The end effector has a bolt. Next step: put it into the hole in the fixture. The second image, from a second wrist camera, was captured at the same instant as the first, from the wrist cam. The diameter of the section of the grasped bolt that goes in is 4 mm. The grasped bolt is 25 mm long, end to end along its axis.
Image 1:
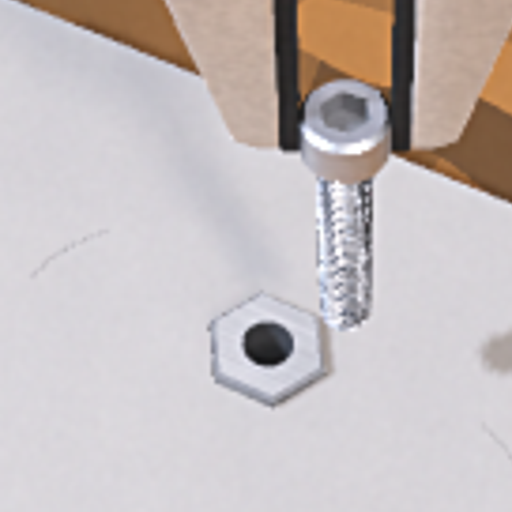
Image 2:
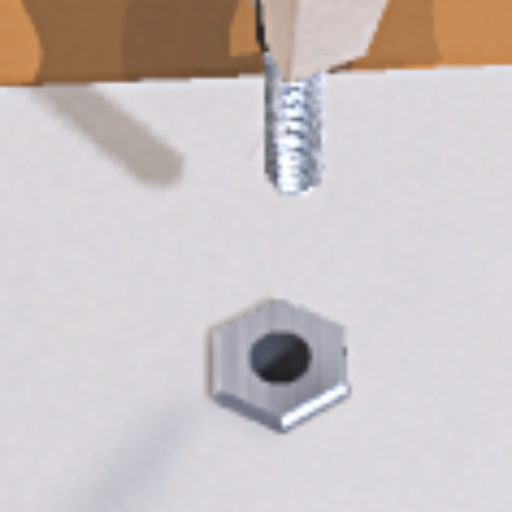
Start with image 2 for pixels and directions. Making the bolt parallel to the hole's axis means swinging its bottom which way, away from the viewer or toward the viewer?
toward
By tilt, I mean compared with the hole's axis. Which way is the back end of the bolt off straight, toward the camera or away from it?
Toward the camera, by 5.9°.
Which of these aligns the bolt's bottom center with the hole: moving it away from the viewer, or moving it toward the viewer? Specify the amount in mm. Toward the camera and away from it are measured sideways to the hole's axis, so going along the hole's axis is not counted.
6.2 mm toward
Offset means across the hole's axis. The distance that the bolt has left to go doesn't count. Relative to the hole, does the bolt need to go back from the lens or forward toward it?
Forward toward the lens, 6.2 mm.
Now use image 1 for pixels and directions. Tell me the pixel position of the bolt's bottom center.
[345, 310]
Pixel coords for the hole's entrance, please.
[267, 343]
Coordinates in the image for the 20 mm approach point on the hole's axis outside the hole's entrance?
[287, 207]
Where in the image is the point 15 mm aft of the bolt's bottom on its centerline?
[345, 196]
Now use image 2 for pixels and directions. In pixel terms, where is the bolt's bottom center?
[294, 172]
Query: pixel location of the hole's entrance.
[280, 357]
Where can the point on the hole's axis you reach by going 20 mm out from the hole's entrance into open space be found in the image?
[268, 176]
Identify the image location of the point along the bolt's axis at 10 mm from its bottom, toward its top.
[295, 86]
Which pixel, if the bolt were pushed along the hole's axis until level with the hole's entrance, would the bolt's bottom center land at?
[299, 281]
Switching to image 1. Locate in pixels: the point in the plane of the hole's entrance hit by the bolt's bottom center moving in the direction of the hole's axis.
[329, 389]
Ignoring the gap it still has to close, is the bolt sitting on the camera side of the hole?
Yes
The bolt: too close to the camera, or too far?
Too close
